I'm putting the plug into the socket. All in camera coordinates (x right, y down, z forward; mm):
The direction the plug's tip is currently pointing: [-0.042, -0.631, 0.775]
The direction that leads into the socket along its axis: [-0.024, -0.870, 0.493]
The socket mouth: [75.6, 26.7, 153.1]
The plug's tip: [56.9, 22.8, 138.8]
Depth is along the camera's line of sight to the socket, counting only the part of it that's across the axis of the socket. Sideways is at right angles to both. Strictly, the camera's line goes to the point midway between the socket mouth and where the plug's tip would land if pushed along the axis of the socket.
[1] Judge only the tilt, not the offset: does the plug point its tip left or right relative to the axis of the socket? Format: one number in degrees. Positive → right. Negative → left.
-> -10
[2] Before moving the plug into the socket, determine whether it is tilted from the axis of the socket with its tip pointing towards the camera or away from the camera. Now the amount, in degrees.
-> 19° away
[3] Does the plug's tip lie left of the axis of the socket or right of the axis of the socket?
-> Left
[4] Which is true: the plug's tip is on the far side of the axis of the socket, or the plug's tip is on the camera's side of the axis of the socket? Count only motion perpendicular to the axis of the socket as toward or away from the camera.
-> Camera's side
